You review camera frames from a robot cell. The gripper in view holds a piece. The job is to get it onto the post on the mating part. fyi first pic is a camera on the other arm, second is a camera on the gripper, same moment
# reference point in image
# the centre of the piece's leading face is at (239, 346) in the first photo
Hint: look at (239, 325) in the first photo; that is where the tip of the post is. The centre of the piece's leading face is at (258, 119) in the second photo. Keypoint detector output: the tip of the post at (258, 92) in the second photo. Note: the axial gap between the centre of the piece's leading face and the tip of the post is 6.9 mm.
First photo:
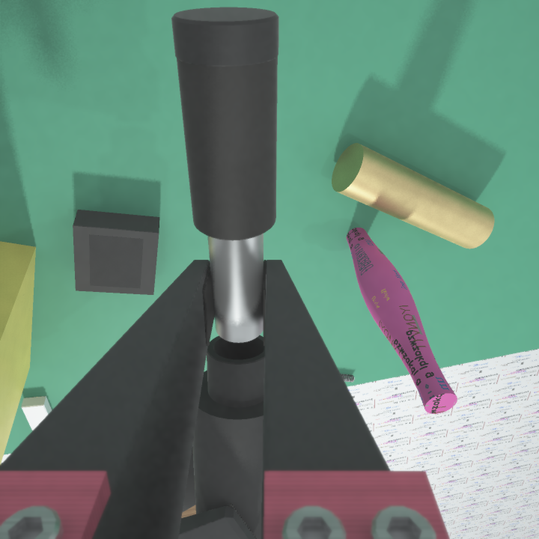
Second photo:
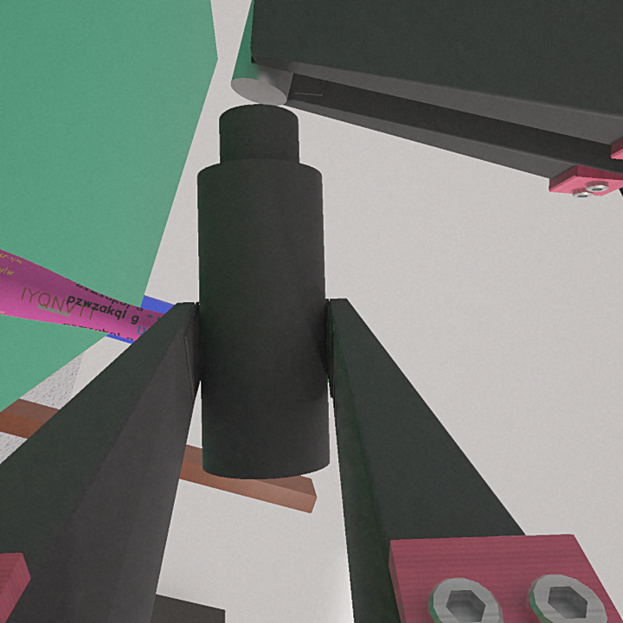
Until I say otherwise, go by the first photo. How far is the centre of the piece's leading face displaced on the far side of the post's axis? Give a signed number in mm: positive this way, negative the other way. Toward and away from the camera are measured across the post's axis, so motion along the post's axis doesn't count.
-1.8
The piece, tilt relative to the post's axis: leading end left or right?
right
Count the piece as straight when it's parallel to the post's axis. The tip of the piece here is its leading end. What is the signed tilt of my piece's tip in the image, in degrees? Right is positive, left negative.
2°
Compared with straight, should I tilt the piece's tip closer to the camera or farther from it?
Closer to the camera.
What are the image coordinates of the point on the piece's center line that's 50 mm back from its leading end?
(240, 475)
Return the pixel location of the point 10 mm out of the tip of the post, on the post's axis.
(240, 349)
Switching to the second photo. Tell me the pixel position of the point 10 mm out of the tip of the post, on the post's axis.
(249, 130)
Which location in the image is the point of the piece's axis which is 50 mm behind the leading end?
(263, 316)
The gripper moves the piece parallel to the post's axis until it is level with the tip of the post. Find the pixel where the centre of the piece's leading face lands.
(265, 93)
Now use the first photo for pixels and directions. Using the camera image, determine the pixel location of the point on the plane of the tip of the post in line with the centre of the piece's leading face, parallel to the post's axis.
(238, 329)
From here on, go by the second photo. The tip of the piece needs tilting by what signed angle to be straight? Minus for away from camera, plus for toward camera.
+3°
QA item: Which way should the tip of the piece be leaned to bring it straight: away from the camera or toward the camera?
The tip should be leaned 3° toward the camera.
